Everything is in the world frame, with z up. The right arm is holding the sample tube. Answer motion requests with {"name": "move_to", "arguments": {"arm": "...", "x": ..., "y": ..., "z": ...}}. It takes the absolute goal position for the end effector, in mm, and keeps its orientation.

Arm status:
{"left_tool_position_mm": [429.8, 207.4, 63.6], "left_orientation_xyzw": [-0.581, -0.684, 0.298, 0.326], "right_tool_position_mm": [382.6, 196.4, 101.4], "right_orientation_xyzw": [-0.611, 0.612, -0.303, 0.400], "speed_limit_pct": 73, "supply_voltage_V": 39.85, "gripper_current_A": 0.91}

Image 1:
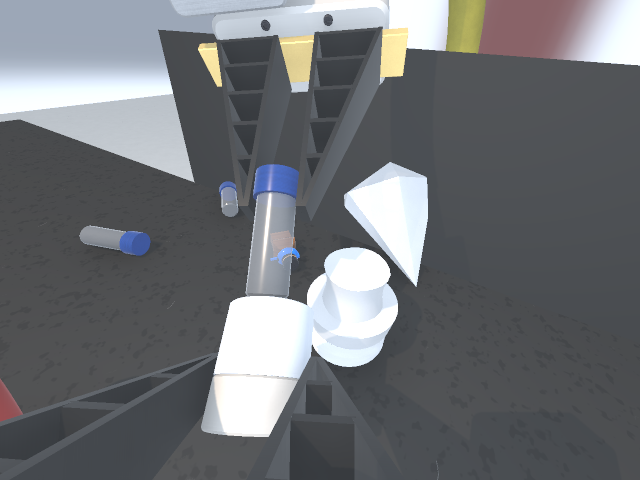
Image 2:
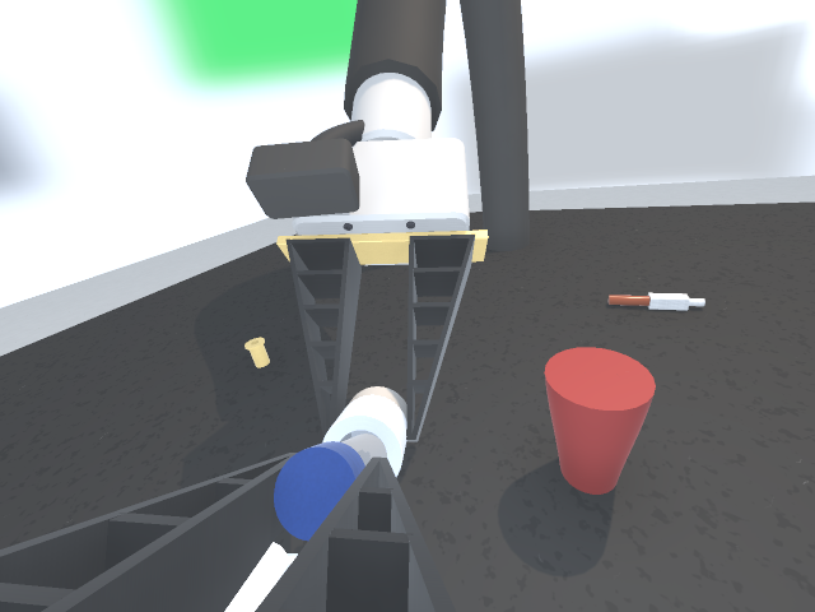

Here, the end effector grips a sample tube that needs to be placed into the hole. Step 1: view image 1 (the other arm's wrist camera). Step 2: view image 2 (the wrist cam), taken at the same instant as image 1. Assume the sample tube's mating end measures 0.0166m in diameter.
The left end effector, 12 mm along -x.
{"name": "move_to", "arguments": {"arm": "left", "x": 417.8, "y": 207.4, "z": 63.6}}
